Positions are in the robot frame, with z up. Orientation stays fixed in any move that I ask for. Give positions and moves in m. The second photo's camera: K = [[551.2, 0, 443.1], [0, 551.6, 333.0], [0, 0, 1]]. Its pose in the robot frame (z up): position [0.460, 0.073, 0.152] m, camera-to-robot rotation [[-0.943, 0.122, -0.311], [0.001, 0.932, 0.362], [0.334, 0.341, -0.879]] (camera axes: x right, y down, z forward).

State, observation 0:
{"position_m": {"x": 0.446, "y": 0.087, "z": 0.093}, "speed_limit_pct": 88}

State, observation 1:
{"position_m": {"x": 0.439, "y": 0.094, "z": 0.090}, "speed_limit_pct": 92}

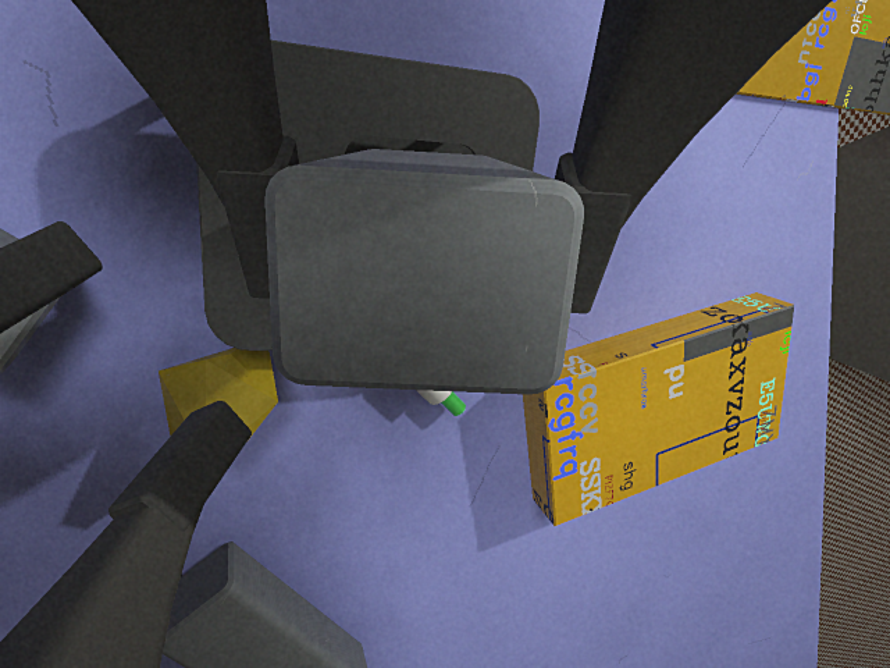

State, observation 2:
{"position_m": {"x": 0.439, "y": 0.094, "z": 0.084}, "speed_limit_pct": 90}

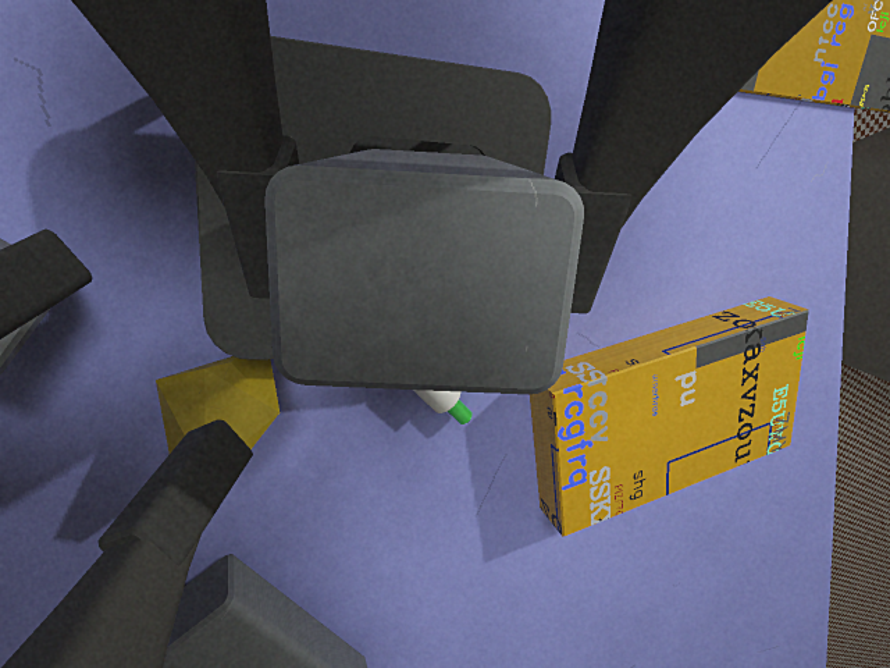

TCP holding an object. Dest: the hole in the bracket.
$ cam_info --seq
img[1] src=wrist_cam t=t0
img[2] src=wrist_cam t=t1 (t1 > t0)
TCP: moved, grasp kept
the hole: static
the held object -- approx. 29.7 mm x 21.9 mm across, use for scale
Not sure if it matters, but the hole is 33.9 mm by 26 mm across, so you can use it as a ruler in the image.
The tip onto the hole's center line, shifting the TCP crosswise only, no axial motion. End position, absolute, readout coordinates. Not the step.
{"x": 0.438, "y": 0.094, "z": 0.084}
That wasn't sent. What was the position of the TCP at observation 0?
{"x": 0.446, "y": 0.087, "z": 0.093}
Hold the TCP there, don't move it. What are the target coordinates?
{"x": 0.439, "y": 0.094, "z": 0.084}
